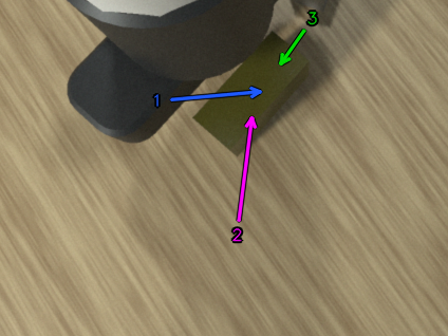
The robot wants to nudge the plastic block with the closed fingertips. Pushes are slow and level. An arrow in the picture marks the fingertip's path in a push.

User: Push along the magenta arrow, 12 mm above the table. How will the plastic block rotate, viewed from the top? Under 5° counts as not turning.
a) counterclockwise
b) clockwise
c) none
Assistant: b
